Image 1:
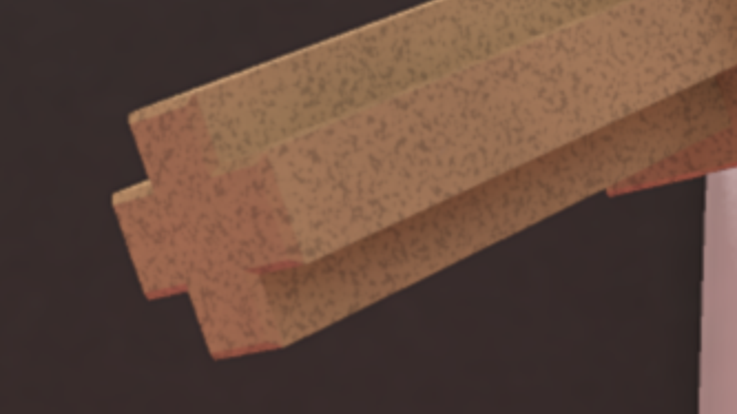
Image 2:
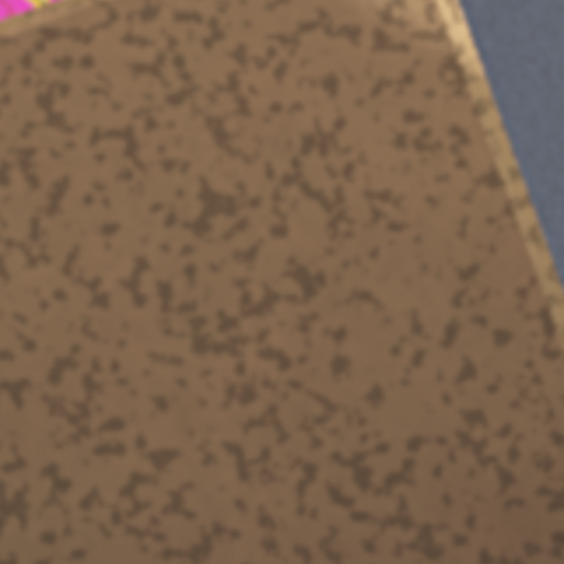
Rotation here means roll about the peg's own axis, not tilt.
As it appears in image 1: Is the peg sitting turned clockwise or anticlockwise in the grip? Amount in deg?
clockwise, 19.0°

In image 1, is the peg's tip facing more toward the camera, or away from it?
toward

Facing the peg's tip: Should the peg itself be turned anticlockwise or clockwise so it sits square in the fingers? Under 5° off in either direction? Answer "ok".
anticlockwise
